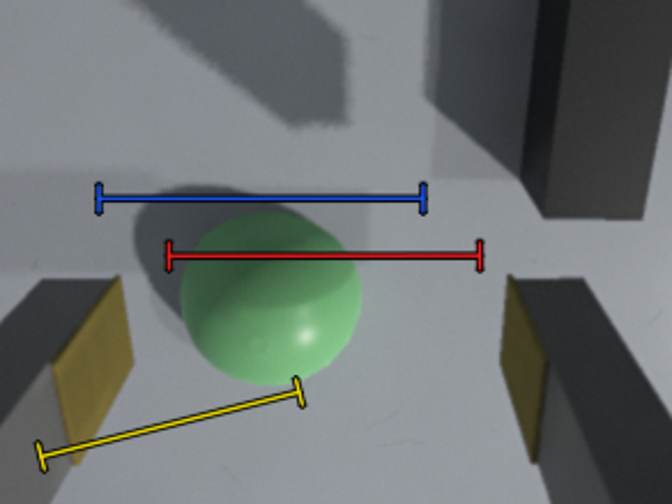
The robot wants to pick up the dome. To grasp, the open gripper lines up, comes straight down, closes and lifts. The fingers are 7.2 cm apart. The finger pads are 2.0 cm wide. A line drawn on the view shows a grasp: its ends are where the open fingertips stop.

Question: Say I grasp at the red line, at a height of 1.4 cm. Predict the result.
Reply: It slips out as the fingers close.
